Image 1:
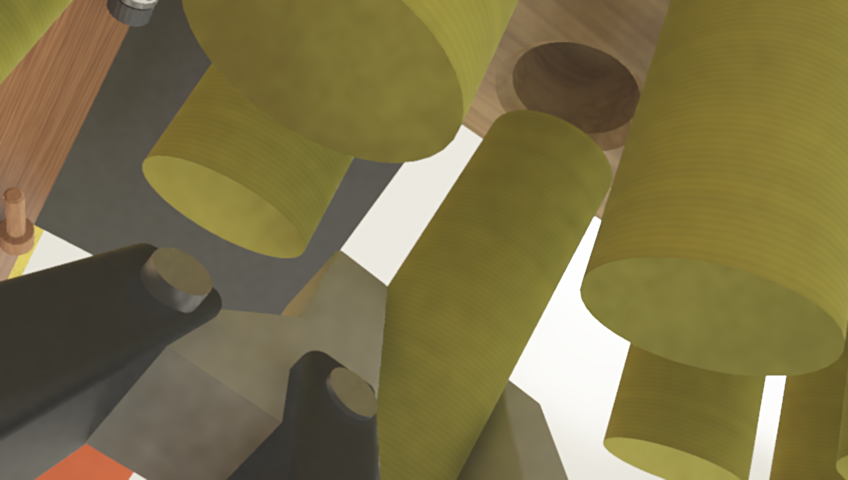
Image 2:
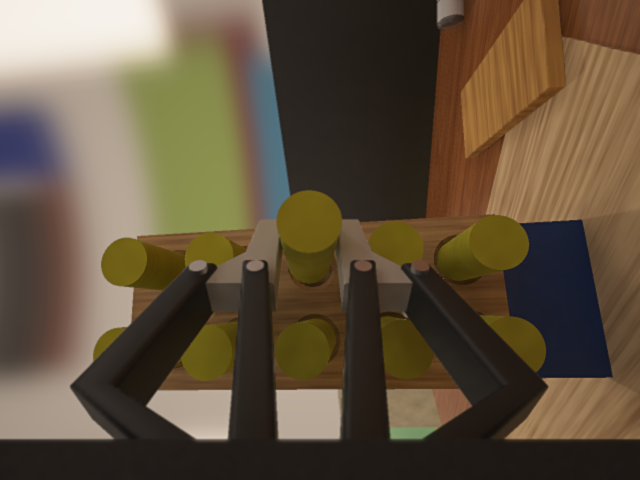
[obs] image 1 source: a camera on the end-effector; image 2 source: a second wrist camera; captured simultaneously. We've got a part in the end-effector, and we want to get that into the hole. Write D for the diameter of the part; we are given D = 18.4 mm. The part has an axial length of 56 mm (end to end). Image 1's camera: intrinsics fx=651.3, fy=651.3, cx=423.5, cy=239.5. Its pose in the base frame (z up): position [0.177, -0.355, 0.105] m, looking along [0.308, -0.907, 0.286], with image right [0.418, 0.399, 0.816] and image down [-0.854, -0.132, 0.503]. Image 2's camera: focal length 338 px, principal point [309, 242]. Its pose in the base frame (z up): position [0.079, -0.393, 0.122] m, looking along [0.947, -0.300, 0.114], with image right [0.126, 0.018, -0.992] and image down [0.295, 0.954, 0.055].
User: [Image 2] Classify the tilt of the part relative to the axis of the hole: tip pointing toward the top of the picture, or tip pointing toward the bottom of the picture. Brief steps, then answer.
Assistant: Tip at [309, 262]
50 mm back along its center line: [309, 227]
If it were straight, that would be at [288, 239]
The difference has a component of 12.7 px toward the top of the picture
At about 3.32 px/mm, that's 12.7 / 3.32 = 3.8 mm
Its rear end leans asin(3.8 / 50) = 4° that way, so its tip points toward the bottom of the picture
=> down
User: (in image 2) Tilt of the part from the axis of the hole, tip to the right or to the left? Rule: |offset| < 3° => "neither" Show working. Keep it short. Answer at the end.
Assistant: Tip at [309, 262]
50 mm back along its center line: [309, 227]
If it were straight, that would be at [288, 239]
The difference has a component of 20.6 px to the right
At about 3.36 px/mm, that's 20.6 / 3.36 = 6.1 mm
Its rear end leans asin(6.1 / 50) = 7° that way, so its tip points to the left
=> left
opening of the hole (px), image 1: [570, 101]
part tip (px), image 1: [548, 158]
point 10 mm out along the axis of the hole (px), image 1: [549, 155]
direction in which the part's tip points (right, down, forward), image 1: [0.50, -0.78, 0.37]
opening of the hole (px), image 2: [312, 266]
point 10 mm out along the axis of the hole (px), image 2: [309, 263]
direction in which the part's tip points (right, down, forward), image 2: [0.00, 0.26, 0.96]
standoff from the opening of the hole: 10.2 mm
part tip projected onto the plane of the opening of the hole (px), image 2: [311, 265]
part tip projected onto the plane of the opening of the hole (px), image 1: [569, 103]
